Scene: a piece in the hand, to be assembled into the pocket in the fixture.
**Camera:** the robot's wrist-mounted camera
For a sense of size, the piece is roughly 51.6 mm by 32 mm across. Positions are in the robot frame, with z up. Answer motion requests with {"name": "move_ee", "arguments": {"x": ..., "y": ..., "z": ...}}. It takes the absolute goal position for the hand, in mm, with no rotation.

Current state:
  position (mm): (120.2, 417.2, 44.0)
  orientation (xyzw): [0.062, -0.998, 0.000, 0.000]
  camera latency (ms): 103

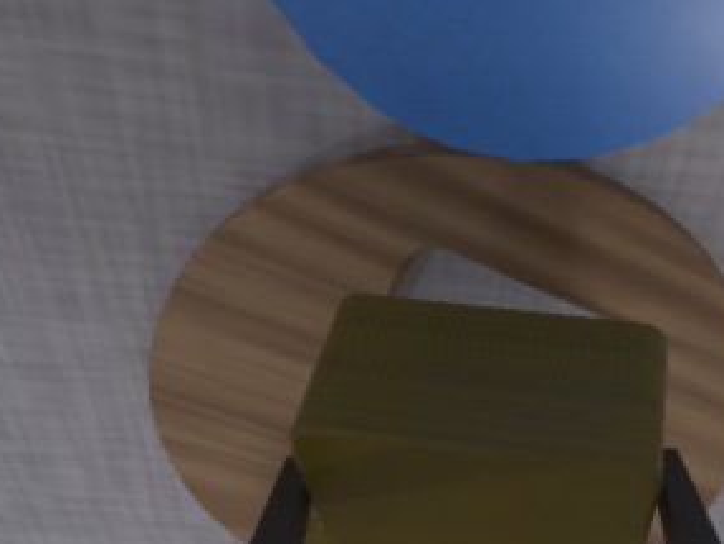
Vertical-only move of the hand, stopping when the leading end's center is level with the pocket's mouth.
{"name": "move_ee", "arguments": {"x": 120.2, "y": 417.2, "z": 21.4}}
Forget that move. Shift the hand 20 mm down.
{"name": "move_ee", "arguments": {"x": 120.2, "y": 417.2, "z": 24.0}}
